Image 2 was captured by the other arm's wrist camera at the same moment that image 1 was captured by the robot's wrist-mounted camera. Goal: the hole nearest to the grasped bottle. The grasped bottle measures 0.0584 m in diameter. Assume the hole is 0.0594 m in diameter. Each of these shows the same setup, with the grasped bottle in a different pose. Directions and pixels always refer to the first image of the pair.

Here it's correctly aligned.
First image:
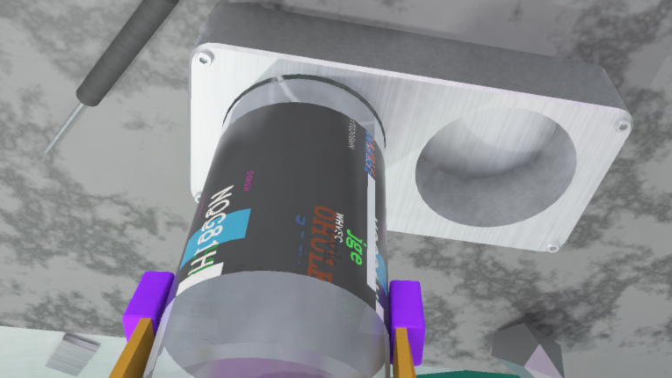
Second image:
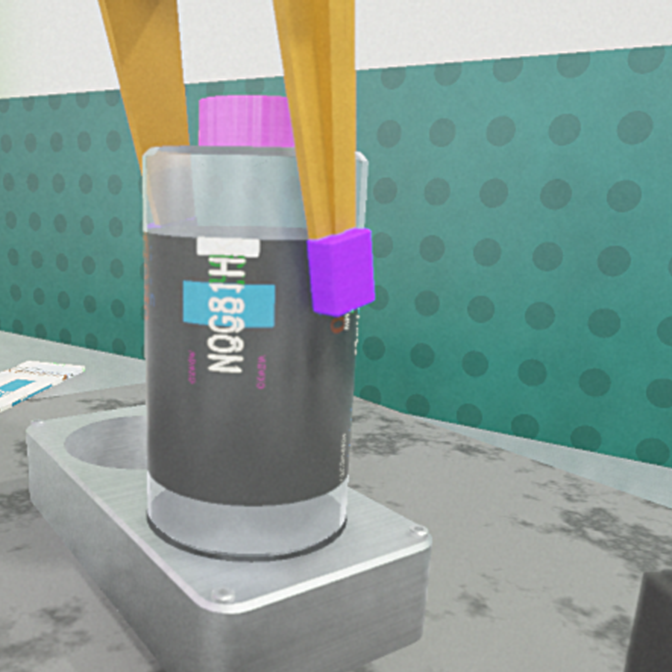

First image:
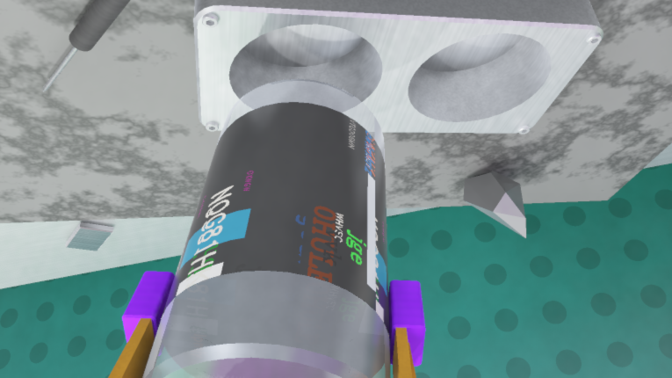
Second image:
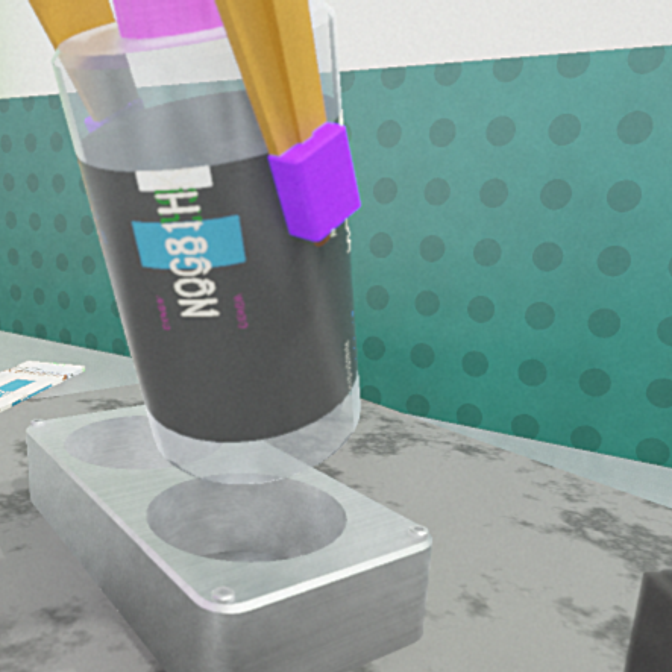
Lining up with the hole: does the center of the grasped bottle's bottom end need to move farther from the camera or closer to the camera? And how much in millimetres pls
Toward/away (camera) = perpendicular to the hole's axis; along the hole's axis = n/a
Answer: 0.0 mm
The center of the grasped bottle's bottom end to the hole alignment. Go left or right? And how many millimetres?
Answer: 3.2 mm right
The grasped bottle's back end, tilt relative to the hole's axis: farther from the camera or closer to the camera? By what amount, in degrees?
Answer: 20 deg closer
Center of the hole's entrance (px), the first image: (306, 77)
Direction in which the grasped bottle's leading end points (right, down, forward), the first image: [0.02, -0.63, 0.78]

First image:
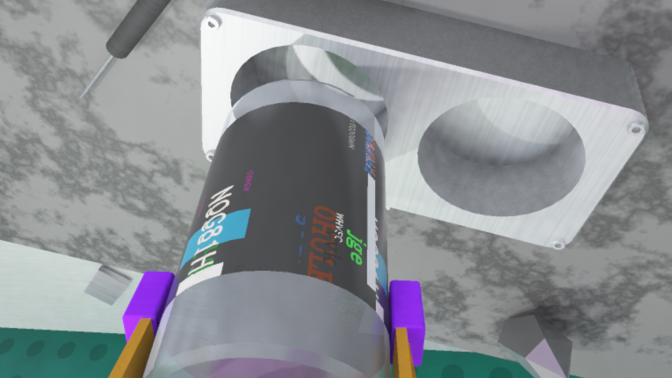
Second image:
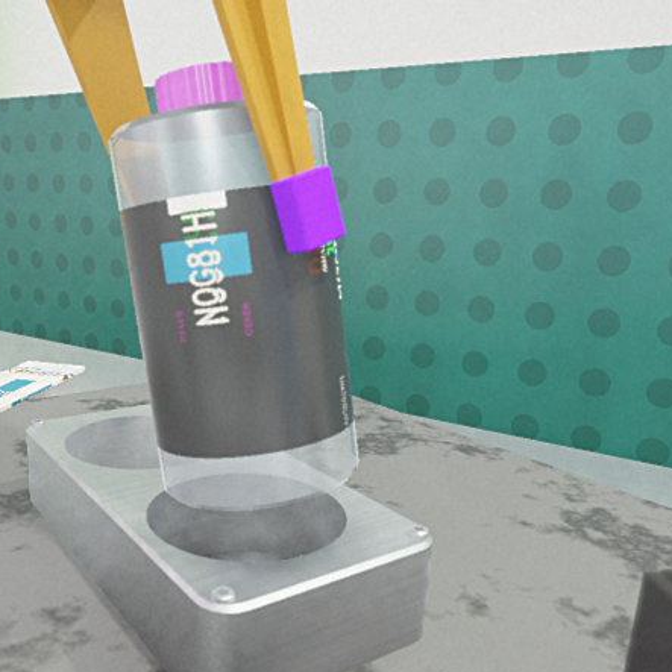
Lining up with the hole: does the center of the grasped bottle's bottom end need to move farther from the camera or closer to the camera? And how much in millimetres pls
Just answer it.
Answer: 5.7 mm closer
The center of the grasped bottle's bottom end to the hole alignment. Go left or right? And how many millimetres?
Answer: 2.4 mm left
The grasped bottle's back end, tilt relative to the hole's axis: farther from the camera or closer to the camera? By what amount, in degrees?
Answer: 6 deg closer
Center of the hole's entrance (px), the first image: (308, 114)
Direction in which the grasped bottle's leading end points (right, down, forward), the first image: [0.02, -0.63, 0.78]
